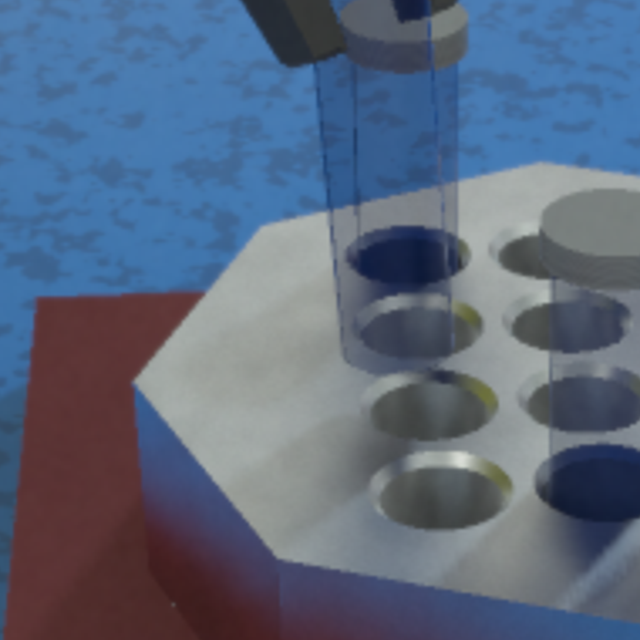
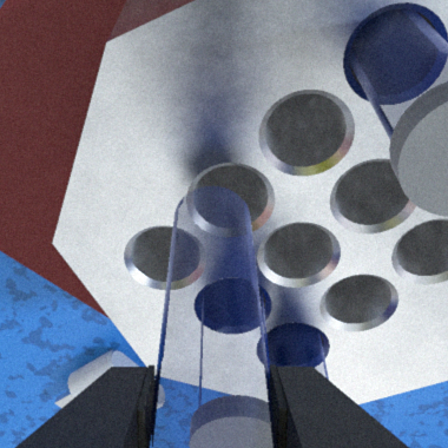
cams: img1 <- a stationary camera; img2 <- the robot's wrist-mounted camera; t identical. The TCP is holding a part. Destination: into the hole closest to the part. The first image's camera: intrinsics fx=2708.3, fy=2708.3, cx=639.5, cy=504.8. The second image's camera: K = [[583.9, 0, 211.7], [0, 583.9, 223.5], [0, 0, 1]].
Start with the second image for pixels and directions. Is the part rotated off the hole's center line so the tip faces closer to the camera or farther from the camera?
Farther

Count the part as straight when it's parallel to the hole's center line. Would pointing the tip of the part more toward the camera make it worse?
No

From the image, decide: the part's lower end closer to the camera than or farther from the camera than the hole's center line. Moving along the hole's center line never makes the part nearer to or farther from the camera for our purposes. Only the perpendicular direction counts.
Closer

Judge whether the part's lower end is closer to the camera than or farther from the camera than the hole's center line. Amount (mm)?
Closer, 3 mm

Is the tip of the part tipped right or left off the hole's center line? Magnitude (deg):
Left, 1°
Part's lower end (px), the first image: (398, 353)
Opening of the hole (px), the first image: (429, 404)
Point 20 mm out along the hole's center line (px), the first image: (427, 313)
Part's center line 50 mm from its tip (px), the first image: (377, 105)
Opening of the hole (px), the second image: (230, 201)
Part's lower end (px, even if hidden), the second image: (212, 218)
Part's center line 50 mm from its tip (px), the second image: (212, 337)
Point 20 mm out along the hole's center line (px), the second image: (232, 241)
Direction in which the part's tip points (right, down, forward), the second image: [0.00, -0.50, 0.87]
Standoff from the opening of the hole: 13 mm
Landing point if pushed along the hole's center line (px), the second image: (212, 194)
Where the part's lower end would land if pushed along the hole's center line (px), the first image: (399, 410)
